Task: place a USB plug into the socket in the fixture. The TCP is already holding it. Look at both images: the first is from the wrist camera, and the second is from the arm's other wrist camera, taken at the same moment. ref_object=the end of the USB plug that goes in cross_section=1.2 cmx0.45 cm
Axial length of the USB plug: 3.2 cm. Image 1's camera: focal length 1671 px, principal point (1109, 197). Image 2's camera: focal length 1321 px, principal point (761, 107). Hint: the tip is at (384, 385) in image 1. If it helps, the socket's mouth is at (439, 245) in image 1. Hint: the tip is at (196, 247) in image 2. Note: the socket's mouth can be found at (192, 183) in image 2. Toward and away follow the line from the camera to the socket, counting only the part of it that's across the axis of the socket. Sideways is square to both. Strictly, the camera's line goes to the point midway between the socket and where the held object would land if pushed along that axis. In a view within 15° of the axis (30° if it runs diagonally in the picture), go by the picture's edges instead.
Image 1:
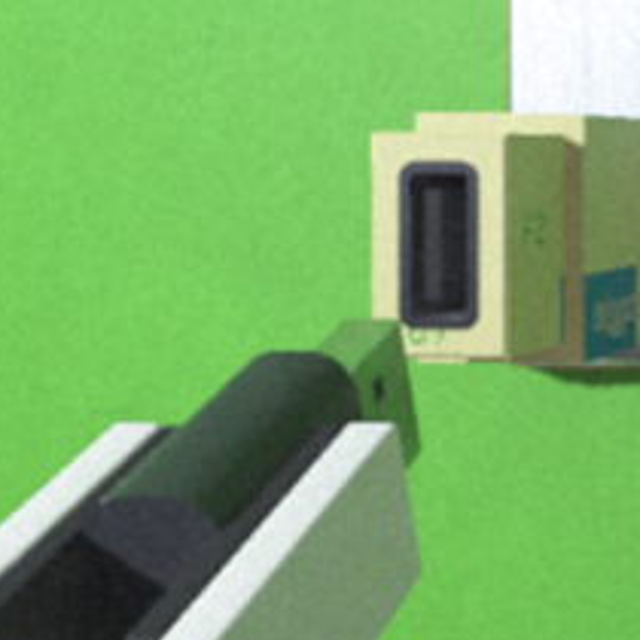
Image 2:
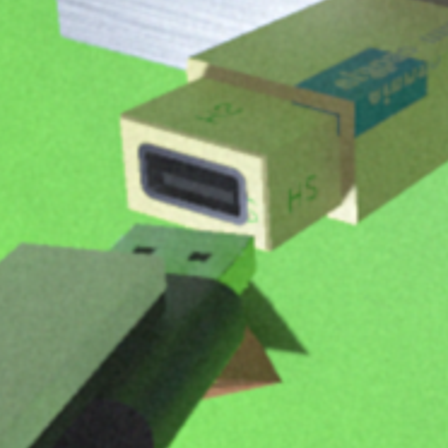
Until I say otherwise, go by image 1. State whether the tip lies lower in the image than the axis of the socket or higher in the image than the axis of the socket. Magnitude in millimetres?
lower, 10.4 mm

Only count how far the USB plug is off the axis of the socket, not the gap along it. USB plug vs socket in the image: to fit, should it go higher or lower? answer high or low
high

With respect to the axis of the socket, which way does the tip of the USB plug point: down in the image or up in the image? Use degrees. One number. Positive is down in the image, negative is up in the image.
-20

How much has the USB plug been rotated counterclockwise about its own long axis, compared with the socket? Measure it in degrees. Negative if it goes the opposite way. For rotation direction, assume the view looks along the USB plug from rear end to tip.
0
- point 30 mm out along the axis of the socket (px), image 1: (244, 269)
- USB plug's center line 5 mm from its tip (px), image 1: (358, 415)
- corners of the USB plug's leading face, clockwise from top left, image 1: (343, 317), (401, 317), (424, 451), (368, 451)
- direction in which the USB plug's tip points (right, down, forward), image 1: [0.00, -0.36, 0.93]
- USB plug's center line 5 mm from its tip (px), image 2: (175, 271)
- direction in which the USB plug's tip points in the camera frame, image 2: [0.00, -0.36, 0.93]
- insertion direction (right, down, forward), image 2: [0.34, -0.34, 0.88]
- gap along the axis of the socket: 11.4 mm
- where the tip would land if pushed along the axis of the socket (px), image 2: (271, 201)
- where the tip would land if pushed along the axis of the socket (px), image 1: (447, 367)
